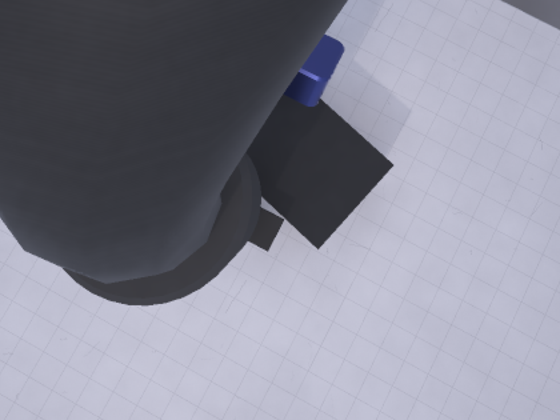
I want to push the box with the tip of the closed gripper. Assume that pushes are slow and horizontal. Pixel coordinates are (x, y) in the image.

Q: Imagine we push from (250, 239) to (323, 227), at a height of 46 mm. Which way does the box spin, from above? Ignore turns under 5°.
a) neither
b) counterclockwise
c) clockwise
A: b
